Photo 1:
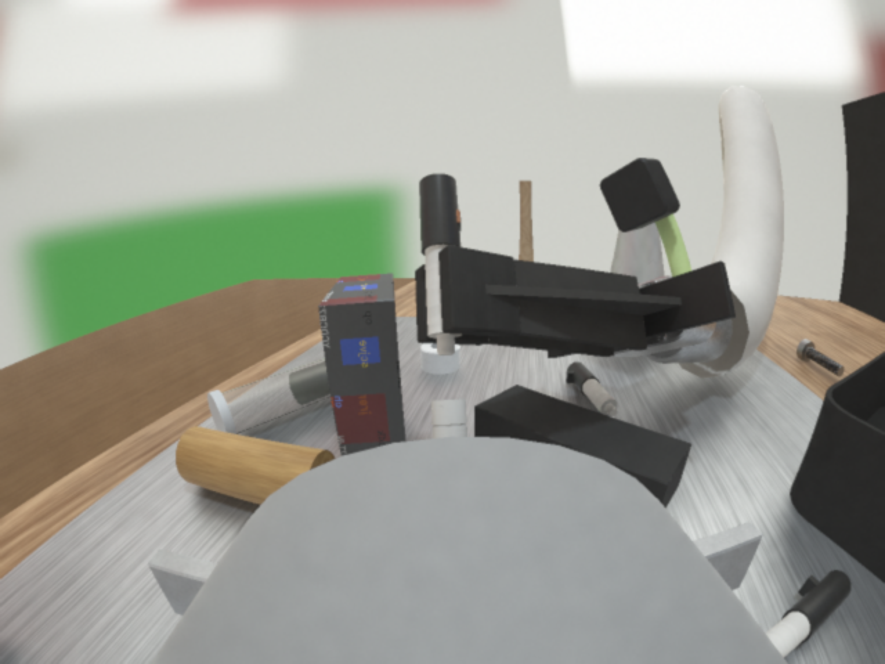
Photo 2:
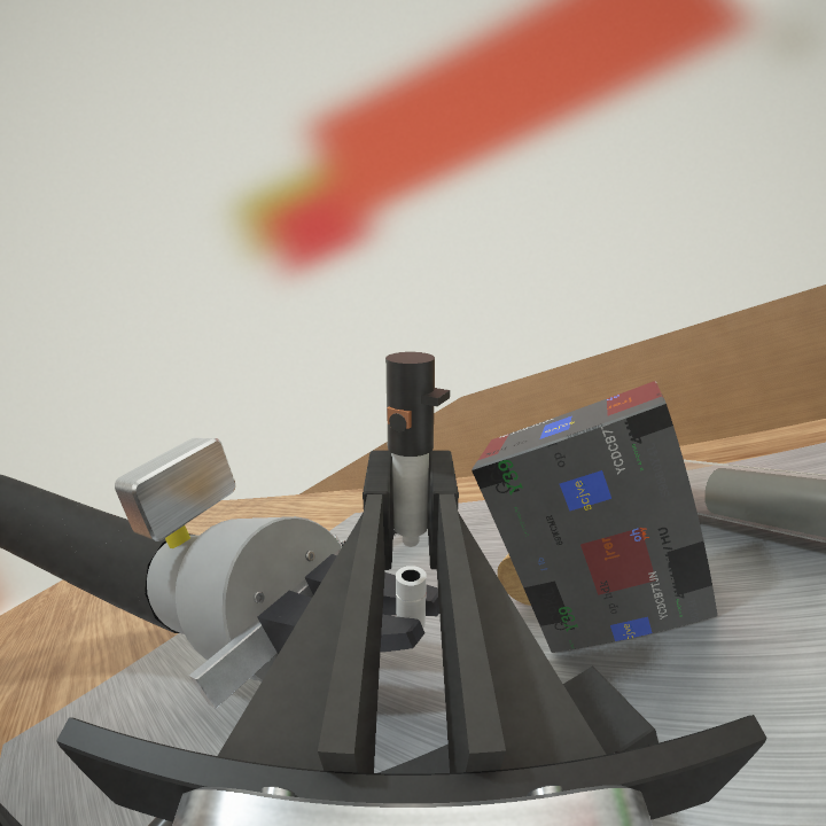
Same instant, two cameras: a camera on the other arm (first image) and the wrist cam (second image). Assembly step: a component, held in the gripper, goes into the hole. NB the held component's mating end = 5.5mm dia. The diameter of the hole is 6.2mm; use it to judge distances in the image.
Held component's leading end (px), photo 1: [446, 354]
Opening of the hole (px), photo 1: [448, 400]
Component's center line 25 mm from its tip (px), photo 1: [442, 277]
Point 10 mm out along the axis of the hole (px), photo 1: [446, 367]
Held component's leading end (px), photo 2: [410, 542]
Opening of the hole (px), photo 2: [410, 575]
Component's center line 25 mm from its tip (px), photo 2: [410, 474]
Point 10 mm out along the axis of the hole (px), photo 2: [410, 552]
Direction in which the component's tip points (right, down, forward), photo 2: [0.00, 0.94, 0.35]
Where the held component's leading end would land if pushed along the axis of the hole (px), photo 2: [410, 575]
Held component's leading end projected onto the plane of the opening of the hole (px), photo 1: [448, 400]
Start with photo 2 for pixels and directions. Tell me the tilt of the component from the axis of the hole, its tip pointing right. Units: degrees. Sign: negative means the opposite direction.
0
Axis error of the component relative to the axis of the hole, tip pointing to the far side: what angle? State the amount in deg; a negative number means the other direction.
0
